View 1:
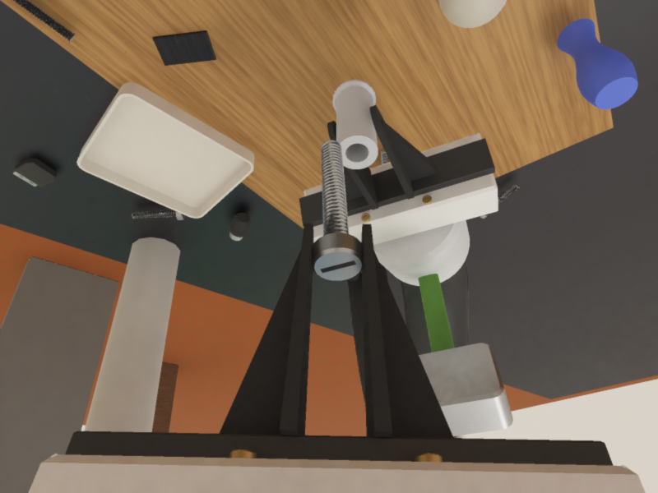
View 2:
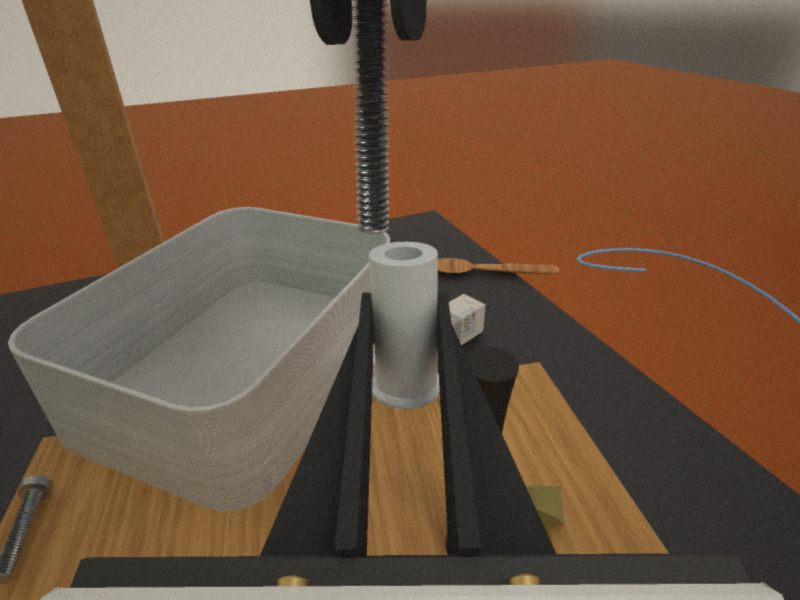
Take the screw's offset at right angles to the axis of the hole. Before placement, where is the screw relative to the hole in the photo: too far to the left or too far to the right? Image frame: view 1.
It's too far to the left.
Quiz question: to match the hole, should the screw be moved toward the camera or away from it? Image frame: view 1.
Away from it
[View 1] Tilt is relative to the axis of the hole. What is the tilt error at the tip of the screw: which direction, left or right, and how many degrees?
Left, 2.2°
